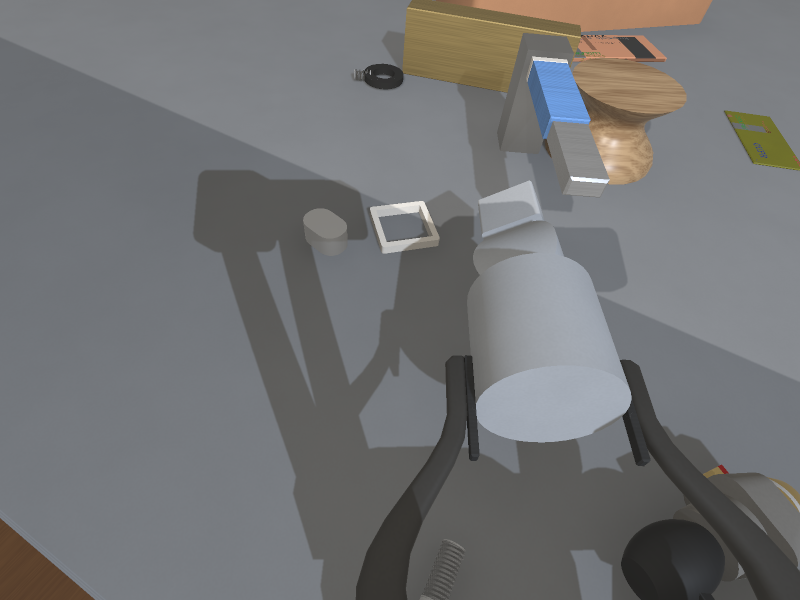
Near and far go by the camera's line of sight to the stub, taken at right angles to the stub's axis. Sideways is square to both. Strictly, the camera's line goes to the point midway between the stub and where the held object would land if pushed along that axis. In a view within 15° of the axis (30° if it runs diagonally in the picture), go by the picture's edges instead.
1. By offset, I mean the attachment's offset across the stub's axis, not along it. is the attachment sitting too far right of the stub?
no

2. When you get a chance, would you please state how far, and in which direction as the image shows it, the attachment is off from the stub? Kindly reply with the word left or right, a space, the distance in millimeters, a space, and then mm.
left 30 mm

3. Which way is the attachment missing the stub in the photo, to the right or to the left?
It's missing it to the left.

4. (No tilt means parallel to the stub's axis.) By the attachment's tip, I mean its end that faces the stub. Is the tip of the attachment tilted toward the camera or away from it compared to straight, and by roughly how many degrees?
Away from the camera, 5°

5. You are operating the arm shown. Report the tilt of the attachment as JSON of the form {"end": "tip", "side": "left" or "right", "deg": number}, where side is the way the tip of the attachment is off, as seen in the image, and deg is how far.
{"end": "tip", "side": "left", "deg": 2}

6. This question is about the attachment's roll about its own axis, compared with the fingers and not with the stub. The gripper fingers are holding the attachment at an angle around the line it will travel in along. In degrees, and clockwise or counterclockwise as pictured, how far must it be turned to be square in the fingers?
27 degrees, clockwise

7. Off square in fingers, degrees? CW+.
-27°

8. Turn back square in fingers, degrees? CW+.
+27°

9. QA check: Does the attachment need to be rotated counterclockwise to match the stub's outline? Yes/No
No

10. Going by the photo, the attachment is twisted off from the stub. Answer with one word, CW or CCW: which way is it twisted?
CCW
